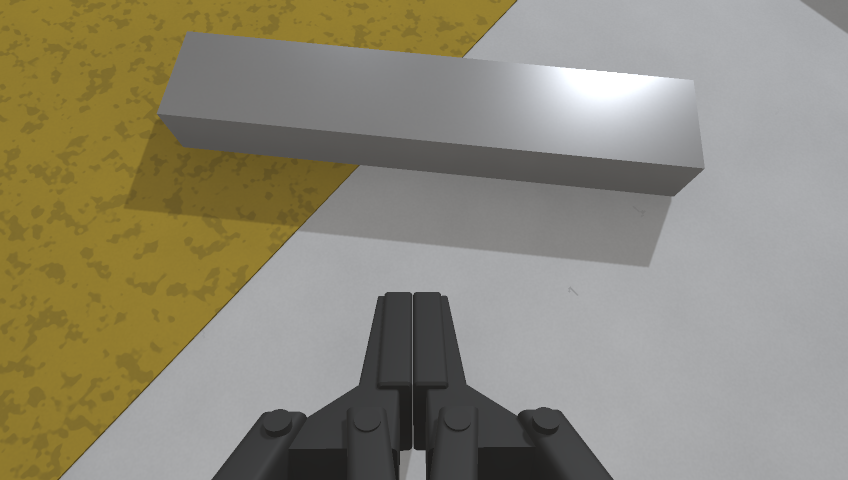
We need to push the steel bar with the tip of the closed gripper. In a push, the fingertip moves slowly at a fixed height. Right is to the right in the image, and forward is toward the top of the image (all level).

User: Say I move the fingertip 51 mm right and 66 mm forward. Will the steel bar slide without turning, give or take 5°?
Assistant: No
